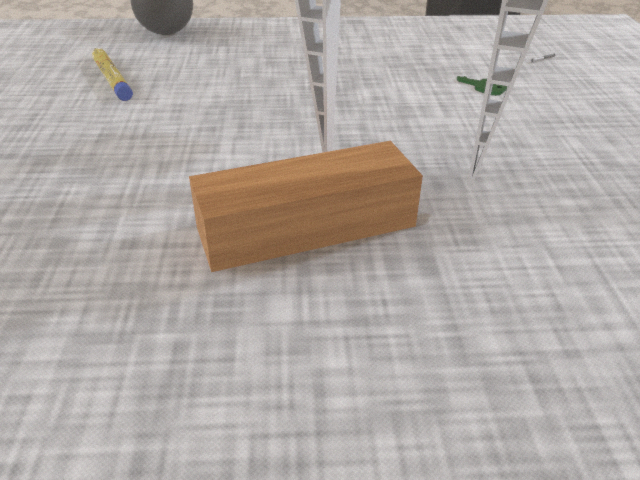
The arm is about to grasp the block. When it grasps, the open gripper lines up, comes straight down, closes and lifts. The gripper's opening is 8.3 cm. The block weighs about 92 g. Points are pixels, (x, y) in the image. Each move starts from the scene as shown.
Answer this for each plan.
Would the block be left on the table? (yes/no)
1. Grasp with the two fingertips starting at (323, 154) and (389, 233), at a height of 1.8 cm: no
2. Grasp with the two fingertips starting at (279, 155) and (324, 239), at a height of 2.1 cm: no
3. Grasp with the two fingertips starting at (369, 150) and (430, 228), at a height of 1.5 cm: no
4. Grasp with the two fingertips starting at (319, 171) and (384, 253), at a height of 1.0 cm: no
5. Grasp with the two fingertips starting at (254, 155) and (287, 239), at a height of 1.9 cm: no
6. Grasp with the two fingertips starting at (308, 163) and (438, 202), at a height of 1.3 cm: yes
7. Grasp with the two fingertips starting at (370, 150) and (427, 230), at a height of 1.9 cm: no
